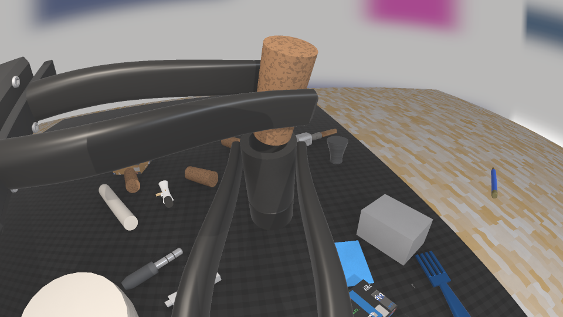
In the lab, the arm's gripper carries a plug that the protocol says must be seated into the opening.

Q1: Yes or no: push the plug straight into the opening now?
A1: No. Tilt the plug's tail end 10° to the left and 3° away from the viewer, pivoting on its tip. Move the plug 2.1 mm to the left and 6.5 mm away from the viewer. Then slide it straight in.
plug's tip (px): (272, 132)
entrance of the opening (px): (268, 139)
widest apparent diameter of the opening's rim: 40 px
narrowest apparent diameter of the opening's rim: 25 px
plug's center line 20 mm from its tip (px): (279, 95)
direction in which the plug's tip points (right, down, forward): [-0.18, 0.68, 0.71]
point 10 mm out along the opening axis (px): (267, 123)
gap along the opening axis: 9.8 mm
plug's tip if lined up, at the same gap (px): (267, 124)
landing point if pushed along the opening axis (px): (272, 148)
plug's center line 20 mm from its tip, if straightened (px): (271, 94)
